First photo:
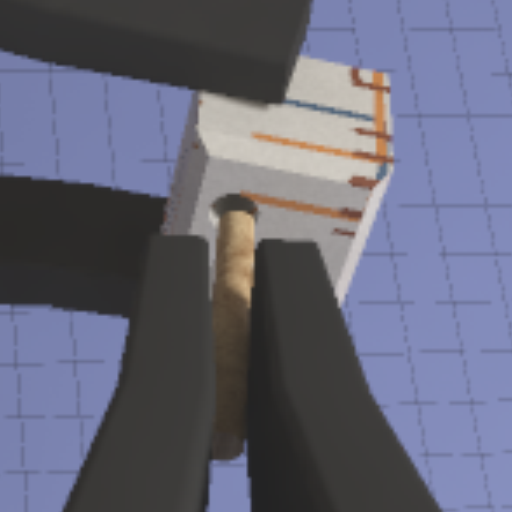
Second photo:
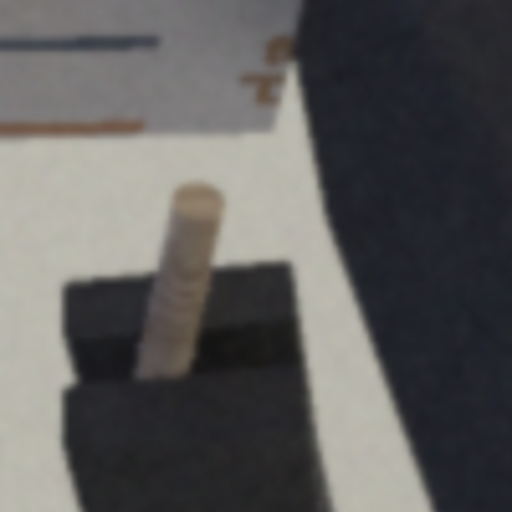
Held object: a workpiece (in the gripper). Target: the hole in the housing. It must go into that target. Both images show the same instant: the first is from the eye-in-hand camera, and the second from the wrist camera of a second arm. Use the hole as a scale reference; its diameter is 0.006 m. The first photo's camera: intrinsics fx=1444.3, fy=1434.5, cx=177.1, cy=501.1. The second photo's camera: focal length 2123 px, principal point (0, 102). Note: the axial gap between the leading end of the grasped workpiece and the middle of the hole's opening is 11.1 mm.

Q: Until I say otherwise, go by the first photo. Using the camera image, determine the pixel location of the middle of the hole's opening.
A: (234, 213)
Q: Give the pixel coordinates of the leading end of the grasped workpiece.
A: (236, 225)
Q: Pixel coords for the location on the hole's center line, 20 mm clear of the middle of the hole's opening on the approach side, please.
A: (226, 326)
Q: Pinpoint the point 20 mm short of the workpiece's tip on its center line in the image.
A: (228, 349)
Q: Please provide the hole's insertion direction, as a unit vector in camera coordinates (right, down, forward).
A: [0.07, -0.76, 0.64]
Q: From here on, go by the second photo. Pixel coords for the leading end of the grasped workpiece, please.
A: (199, 201)
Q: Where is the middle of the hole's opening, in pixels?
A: (124, 92)
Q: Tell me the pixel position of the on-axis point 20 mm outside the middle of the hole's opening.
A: (93, 271)
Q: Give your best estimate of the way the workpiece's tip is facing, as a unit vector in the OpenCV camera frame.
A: [0.09, -0.72, -0.69]
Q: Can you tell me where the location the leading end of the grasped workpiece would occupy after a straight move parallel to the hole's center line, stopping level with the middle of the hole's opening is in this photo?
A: (221, 98)
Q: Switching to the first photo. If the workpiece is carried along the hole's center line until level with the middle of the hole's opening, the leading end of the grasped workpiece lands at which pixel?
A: (240, 164)
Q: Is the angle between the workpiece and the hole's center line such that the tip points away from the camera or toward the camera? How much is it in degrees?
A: 0°
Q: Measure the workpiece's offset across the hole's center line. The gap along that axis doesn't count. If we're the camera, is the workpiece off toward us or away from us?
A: toward us
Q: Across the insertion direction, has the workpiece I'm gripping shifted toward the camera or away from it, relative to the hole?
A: It has shifted toward the camera.
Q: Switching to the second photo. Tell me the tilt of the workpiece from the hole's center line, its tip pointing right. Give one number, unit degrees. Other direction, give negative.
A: 0
